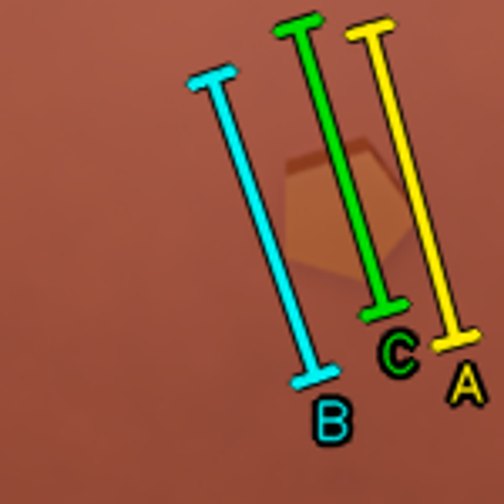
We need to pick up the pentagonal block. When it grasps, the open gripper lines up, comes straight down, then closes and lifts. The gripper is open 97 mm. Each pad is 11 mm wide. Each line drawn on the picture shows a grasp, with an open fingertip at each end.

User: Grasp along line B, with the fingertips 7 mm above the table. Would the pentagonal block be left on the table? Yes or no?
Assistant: Yes
